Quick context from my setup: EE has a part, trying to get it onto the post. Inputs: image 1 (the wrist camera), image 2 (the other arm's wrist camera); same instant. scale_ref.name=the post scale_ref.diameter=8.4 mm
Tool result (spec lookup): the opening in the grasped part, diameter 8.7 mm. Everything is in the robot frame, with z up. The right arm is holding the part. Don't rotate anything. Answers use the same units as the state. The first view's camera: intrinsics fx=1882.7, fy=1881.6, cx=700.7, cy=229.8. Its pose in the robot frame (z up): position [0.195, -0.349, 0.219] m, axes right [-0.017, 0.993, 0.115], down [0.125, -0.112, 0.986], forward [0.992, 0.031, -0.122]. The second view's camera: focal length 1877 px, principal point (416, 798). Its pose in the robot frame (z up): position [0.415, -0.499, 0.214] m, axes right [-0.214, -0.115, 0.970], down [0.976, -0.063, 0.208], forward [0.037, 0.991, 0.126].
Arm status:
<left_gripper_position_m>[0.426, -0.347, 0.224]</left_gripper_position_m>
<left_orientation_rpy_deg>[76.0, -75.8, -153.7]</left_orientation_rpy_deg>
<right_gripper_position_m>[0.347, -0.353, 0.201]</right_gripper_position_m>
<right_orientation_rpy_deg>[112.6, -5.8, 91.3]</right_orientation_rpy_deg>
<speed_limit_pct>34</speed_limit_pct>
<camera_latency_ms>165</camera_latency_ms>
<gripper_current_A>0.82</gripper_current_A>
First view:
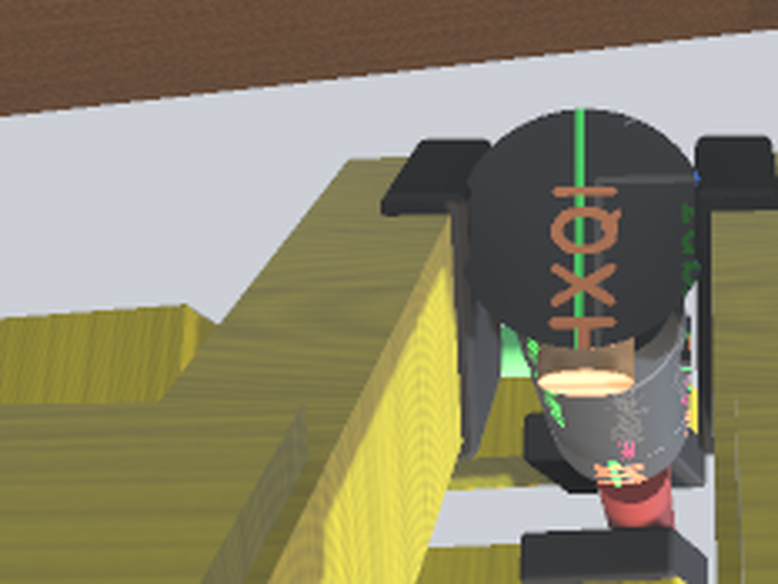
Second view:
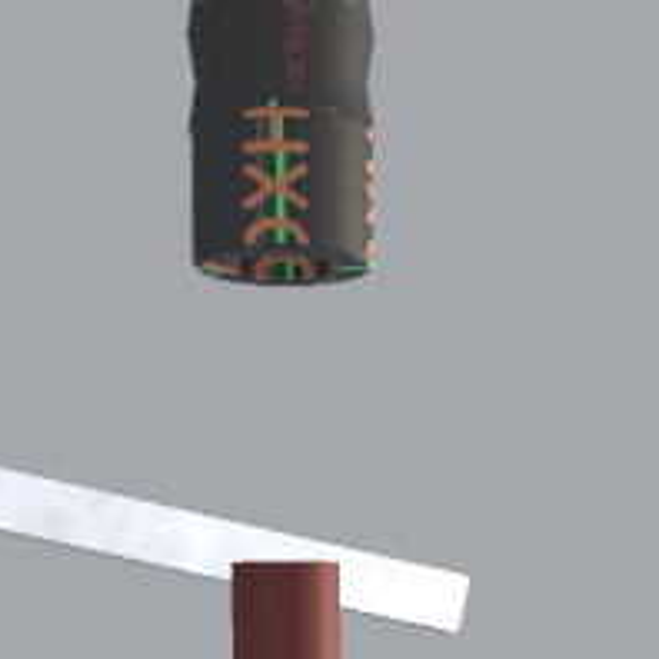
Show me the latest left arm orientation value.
[76.0, -75.8, -153.7]

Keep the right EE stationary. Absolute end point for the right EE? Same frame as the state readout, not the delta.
[0.347, -0.353, 0.201]
